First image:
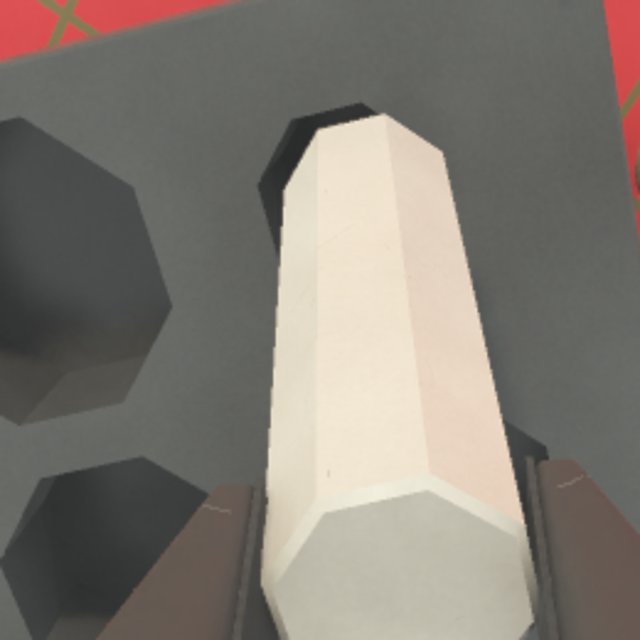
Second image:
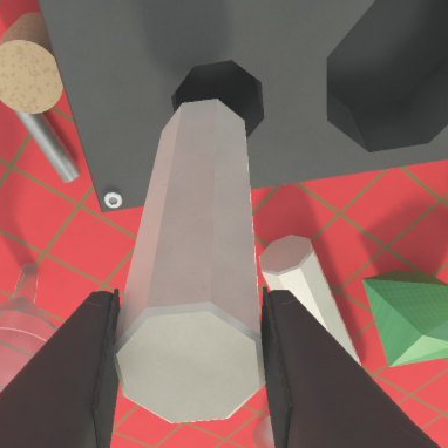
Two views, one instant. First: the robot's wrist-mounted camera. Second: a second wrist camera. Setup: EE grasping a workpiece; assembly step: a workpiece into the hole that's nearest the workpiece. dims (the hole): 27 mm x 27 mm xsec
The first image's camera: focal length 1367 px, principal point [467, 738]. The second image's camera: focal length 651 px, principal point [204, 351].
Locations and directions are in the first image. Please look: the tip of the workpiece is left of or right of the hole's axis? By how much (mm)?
right, 4.7 mm

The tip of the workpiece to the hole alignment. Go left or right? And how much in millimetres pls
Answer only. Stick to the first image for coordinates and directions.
left, 4.7 mm

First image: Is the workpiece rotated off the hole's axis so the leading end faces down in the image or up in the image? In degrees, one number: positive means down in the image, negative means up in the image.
-9

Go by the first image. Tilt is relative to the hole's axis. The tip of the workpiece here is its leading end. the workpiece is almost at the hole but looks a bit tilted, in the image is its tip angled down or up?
its tip is angled up.

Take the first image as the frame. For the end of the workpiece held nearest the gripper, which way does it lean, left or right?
right

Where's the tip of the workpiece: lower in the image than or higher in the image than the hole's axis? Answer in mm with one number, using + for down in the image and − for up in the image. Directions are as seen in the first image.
-2.7

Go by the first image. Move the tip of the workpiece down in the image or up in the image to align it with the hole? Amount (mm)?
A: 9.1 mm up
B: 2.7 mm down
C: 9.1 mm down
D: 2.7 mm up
B
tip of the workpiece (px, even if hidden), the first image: [371, 202]
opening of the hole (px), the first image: [349, 202]
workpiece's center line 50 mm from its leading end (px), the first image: [383, 343]
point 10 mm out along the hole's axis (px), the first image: [343, 213]
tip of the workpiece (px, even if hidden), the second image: [205, 141]
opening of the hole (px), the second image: [218, 107]
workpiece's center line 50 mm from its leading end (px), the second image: [199, 217]
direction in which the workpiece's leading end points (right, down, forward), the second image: [0.03, -0.60, 0.80]
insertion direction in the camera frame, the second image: [-0.05, -0.72, 0.70]
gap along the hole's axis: 16.1 mm
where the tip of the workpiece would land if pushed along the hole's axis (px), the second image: [202, 115]
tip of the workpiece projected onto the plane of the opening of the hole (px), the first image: [378, 183]
